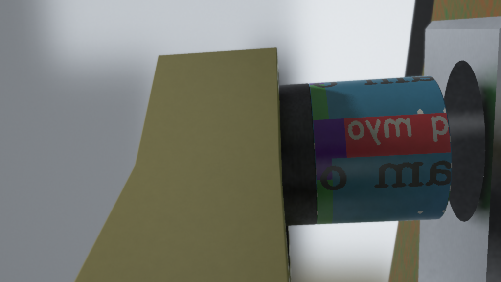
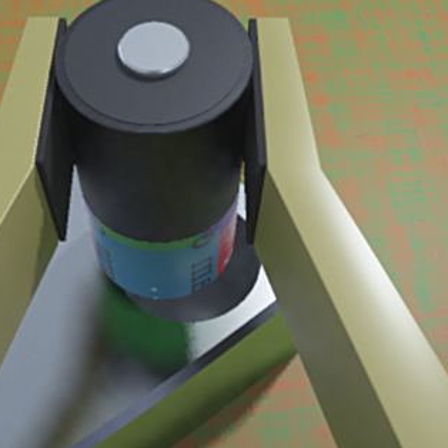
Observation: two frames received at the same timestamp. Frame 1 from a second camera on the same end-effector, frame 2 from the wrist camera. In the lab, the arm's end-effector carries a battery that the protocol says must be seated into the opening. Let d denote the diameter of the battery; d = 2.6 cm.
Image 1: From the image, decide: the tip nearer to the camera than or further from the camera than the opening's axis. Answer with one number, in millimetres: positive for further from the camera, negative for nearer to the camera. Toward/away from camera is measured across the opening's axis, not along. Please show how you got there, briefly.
Image 1: tip at [432, 147], opening at [460, 141]
Image 2: tip at [163, 235], opening at [188, 256]
Let g be the gap along the axis, d the offset away from image 1's camera, and s the offset downward in image 1
s ≈ 1.1 mm
In image 1 it looks 4.6 mm out along the axis: 0.97 g + 0.25 d = 4.6
In image 2 it looks -4.6 mm across the axis (right is positive): -0.78 d - 0.62 s = -4.6
Solving: g = 3.4 mm, d = 5.0 mm
Answer: 5.0

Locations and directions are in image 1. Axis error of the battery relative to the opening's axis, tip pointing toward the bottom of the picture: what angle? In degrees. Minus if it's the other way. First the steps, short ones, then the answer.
Tip at [432, 147]
20 mm back along its center line: [322, 153]
If it were straight, that would be at [322, 148]
The difference has a component of 4.6 px toward the bottom of the picture
At about 5.4 px/mm, that's 4.6 / 5.4 = 0.9 mm
Its rear end leans asin(0.9 / 20) = 3° that way, so its tip points toward the top of the picture
Answer: -3

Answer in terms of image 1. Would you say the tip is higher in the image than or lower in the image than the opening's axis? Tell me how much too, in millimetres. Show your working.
Tip at [432, 147], opening at [460, 141]
Gap along the axis ≈ 3.5 mm
Pushed straight in, it lands at [452, 147]
Its miss has a component of 6.0 px toward the bottom of the picture
Scale that way ≈ 5.66 px/mm
Offset = 6.0 / 5.66 = 1.1 mm
Answer: lower, 1.1 mm

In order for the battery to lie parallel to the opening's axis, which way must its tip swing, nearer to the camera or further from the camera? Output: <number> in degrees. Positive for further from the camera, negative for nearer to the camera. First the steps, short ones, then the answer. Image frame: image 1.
If it were straight, the battery would be seen about 78° from end-on
It's seen about 76° from end-on
Its rear end leans 78 - 76 = 2° nearer to the camera, so its tip points further from the camera
Answer: -2
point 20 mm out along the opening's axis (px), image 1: [342, 142]
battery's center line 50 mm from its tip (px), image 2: [153, 52]
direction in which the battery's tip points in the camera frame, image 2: [0.00, 0.64, 0.77]
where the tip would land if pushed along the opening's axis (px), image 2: [163, 245]

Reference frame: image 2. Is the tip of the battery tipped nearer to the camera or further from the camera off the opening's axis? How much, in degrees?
further, 3°

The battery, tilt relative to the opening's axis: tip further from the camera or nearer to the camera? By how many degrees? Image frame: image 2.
further, 3°
